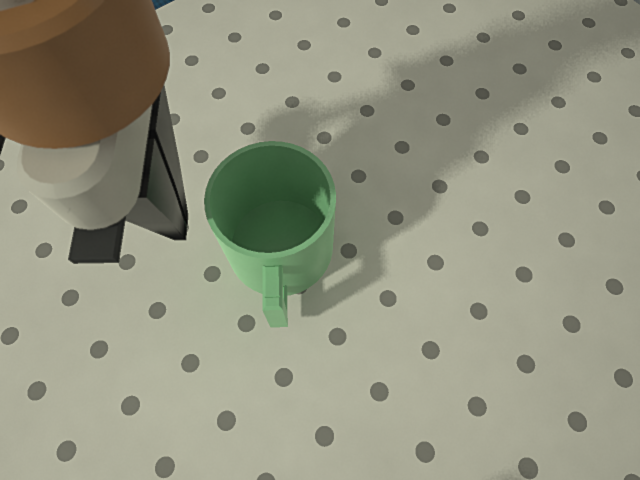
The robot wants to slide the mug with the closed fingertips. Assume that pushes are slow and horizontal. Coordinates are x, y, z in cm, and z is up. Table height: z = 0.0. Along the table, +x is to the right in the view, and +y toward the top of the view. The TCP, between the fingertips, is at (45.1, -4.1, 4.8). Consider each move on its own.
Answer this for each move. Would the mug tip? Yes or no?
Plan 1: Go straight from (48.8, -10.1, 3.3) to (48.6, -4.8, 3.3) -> No
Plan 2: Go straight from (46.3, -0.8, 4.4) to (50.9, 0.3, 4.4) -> No
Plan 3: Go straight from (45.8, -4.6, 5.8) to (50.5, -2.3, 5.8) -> No
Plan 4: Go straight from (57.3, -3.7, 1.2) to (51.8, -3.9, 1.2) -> No
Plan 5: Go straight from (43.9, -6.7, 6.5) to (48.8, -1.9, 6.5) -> No
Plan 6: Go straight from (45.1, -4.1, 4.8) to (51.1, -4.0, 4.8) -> No
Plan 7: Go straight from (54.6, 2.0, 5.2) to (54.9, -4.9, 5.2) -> No
